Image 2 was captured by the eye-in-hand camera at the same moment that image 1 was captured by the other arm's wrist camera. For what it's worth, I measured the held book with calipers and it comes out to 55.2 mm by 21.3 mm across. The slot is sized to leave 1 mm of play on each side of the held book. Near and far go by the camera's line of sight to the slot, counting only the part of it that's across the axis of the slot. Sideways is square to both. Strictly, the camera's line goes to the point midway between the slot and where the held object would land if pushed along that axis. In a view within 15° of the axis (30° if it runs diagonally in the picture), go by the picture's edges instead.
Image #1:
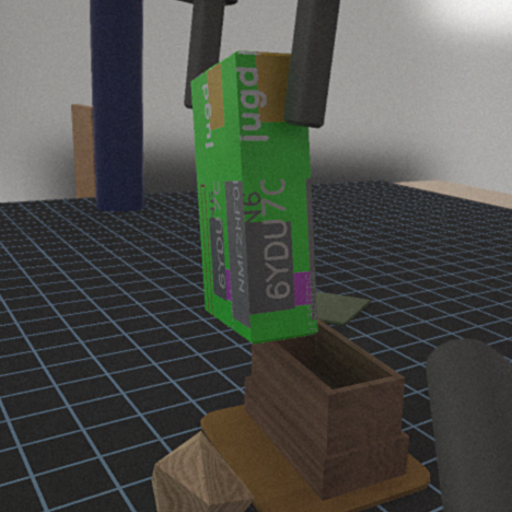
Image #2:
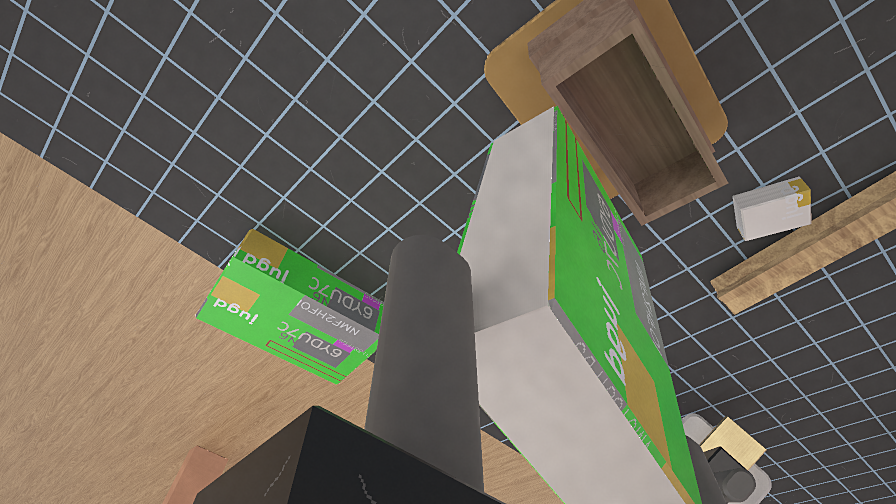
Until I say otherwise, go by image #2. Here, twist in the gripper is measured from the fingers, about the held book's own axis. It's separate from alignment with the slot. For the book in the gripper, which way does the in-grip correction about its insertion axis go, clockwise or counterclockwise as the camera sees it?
counterclockwise
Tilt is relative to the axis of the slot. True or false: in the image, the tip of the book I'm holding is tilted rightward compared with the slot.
True
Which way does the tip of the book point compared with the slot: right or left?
Right
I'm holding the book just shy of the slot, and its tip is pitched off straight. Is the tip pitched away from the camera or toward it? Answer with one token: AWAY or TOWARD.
AWAY
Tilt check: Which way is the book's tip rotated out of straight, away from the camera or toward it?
The tip is rotated 8° away from the camera.
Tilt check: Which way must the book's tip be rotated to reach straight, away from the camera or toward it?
The tip must be rotated 8° toward the camera.
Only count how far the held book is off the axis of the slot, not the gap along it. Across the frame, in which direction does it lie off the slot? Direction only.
left
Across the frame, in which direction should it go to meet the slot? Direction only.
right
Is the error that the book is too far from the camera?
Yes
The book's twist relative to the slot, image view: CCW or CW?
CW
